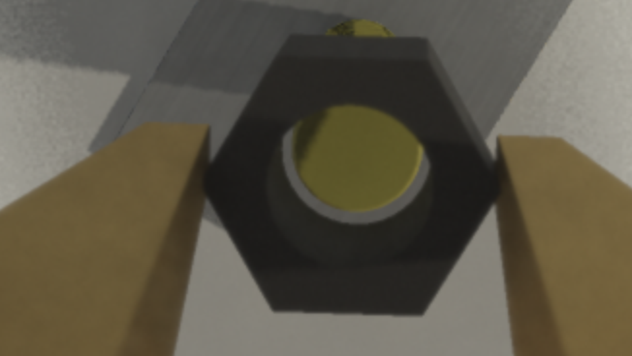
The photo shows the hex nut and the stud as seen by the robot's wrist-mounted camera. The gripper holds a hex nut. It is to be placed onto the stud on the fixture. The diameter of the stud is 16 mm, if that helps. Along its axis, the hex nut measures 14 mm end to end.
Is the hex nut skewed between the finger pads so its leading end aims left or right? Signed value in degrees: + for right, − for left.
3
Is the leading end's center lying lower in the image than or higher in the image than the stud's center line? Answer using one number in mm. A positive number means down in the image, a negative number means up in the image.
-1.9
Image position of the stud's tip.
(356, 148)
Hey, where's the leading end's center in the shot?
(356, 151)
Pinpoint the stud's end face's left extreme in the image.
(294, 148)
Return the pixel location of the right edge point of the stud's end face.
(418, 148)
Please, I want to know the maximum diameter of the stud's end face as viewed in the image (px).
124 px
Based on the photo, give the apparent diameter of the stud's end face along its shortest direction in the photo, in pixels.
121 px
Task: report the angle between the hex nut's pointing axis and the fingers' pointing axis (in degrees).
15 degrees
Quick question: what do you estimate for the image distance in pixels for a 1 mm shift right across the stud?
8.6
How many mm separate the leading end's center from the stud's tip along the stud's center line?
Unclear when looking along the axis: probably 0 to 12 mm. A look from the side would help.
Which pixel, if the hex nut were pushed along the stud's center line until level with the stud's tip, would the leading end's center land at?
(357, 132)
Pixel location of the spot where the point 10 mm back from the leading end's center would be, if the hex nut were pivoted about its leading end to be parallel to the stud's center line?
(356, 175)
